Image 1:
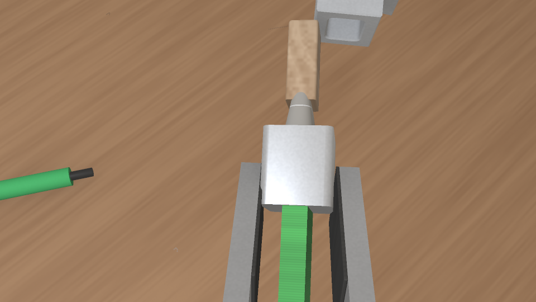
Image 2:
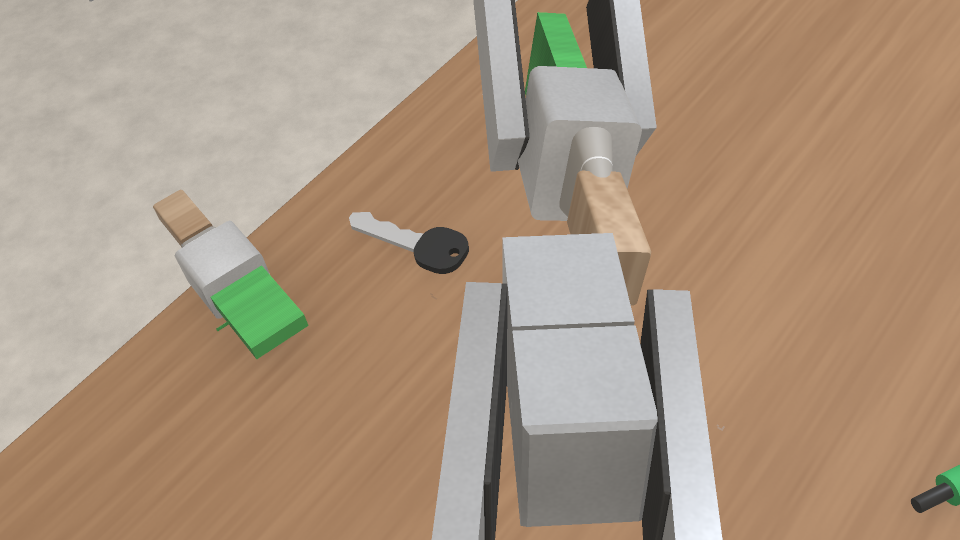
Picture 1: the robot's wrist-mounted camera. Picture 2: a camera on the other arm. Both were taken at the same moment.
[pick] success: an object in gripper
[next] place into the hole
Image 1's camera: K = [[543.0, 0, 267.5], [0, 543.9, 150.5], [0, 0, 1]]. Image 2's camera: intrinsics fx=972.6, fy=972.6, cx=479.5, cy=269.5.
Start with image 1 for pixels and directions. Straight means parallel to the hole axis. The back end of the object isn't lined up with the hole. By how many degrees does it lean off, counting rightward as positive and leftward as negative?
+4°
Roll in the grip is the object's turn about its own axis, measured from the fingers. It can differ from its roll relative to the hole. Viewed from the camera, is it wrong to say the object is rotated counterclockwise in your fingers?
No
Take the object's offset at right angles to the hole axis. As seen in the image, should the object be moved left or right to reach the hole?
Right
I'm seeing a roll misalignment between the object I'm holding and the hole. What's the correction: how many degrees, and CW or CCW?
7° CW
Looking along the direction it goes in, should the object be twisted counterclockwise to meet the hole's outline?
No.
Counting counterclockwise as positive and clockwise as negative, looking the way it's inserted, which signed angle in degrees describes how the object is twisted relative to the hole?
7°
